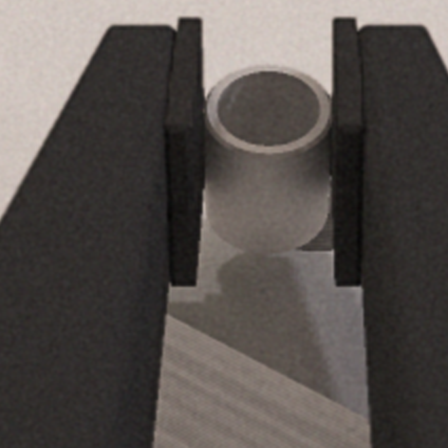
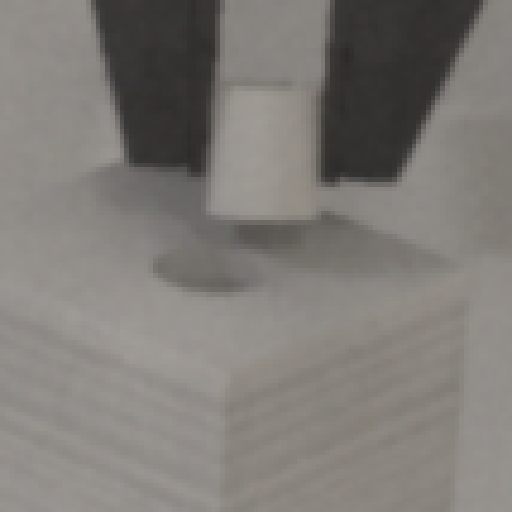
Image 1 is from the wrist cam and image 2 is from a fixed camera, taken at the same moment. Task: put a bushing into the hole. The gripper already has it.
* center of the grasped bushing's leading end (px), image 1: (266, 205)
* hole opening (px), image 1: (315, 213)
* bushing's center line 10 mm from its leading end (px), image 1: (268, 138)
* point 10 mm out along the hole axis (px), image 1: (316, 132)
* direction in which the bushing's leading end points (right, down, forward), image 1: [-0.02, 0.73, 0.68]
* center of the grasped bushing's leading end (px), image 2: (262, 213)
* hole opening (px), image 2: (212, 268)
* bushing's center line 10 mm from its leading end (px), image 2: (265, 124)
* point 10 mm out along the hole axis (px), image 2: (217, 185)
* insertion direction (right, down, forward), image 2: [-0.07, 0.89, 0.45]
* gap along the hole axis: 0.5 cm
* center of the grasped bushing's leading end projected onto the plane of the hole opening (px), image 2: (259, 252)
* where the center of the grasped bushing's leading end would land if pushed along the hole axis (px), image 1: (267, 243)
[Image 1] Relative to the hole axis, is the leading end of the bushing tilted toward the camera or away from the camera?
away
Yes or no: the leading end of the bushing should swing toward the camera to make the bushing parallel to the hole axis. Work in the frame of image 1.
yes
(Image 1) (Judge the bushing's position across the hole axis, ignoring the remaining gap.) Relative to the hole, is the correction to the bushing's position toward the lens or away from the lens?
Away from the lens
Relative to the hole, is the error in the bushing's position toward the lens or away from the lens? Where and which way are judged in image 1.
Toward the lens
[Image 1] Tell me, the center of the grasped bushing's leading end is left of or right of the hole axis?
left
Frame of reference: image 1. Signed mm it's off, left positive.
5 mm
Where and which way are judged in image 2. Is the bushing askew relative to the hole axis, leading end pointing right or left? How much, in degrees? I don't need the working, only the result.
right, 1°
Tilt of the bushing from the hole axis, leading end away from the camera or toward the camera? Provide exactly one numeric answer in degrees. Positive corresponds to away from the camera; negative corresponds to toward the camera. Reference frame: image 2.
-16
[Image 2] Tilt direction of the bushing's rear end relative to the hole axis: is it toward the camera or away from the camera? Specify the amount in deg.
away, 16°
